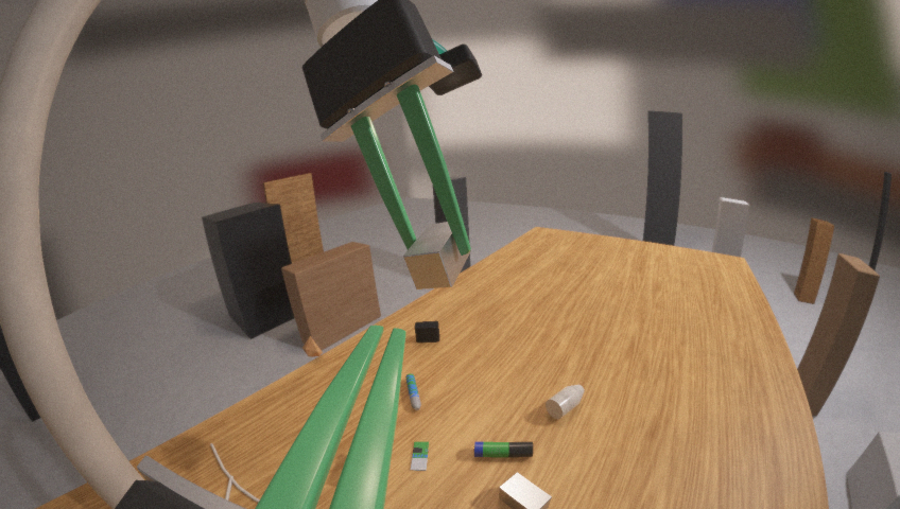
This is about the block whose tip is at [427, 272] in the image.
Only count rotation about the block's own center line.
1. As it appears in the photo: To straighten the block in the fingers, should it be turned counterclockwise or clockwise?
Counterclockwise
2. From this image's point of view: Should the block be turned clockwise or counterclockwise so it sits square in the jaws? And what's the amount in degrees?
Counterclockwise, 11.7°
